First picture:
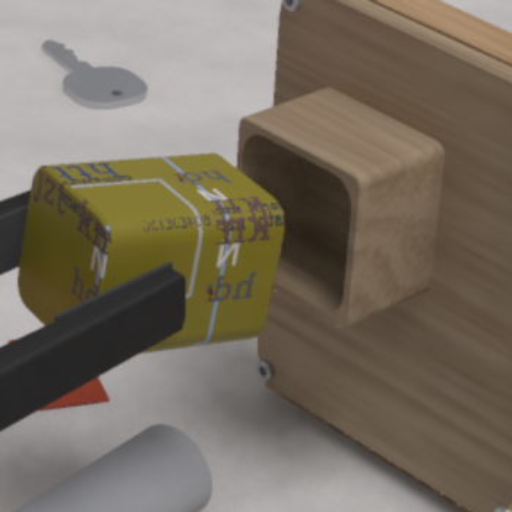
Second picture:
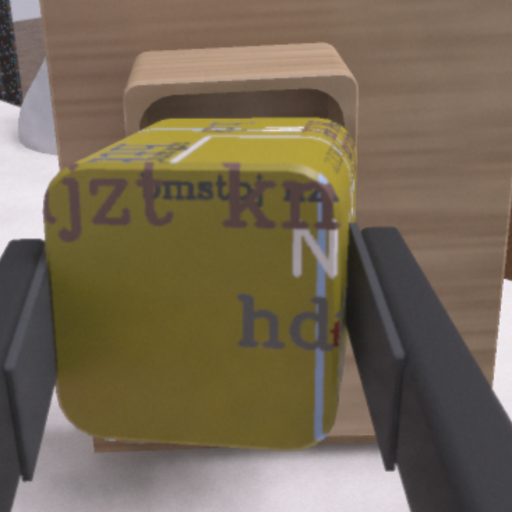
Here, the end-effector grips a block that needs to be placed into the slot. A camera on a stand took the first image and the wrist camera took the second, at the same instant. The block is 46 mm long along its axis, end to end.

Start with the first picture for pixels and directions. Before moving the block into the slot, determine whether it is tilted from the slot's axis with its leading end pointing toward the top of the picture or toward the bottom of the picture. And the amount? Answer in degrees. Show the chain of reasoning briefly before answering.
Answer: Leading end at (235, 244)
30 mm back along its center line: (123, 256)
If it were straight, that would be at (136, 285)
The difference has a component of 31.4 px toward the top of the picture
At about 4.5 px/mm, that's 31.4 / 4.5 = 7.0 mm
Its tail end leans asin(7.0 / 30) = 13° that way, so its leading end points toward the bottom of the picture
=> Down, 13°
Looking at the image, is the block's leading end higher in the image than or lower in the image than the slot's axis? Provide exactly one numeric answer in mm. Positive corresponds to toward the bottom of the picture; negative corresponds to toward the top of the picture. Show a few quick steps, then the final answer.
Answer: Leading end at (235, 244), slot at (292, 223)
Gap along the axis ≈ 18.4 mm
Pushed straight in, it lands at (292, 221)
Its miss has a component of 1.6 px toward the top of the picture
Scale that way ≈ 4.24 px/mm
Offset = 1.6 / 4.24 = 0.4 mm
=> -0.4
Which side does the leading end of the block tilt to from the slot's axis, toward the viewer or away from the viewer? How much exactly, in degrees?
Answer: Toward, 3°
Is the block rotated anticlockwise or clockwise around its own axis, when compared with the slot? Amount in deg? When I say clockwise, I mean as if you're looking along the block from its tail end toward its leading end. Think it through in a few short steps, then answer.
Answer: Across its leading end, its midline runs from (222, 309) to (248, 178)
Matched to the slot, that would run from (223, 309) to (247, 178)
So it's rolled about 1° clockwise
=> Clockwise, 1°
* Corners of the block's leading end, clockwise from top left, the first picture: (209, 148), (288, 210), (261, 343), (185, 276)
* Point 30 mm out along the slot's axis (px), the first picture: (198, 261)
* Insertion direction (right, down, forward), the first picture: [0.70, -0.33, 0.63]
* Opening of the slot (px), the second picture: (243, 191)
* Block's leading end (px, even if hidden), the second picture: (246, 226)
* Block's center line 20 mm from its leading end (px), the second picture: (225, 256)
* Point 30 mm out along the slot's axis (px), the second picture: (251, 255)
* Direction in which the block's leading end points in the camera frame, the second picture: [0.20, -0.29, 0.94]
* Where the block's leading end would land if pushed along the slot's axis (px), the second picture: (242, 189)
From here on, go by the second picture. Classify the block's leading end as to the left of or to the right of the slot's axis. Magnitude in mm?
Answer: Left, 0.2 mm
